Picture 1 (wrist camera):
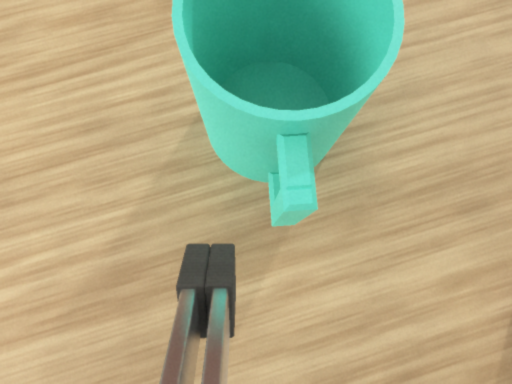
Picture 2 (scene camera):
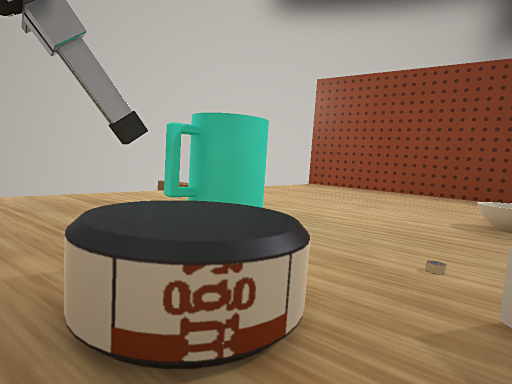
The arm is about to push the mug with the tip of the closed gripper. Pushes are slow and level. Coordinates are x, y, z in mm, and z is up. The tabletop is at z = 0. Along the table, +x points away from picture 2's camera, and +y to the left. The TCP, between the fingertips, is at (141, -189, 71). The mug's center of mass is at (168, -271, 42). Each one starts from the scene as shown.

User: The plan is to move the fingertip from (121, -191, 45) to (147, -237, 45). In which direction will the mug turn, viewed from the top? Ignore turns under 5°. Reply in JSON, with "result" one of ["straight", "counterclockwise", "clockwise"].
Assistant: {"result": "straight"}

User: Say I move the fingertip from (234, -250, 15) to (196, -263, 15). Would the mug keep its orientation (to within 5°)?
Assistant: Yes

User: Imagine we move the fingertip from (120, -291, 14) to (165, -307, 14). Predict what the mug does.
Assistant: It slides, and turns counterclockwise by about 20° (seen from above).
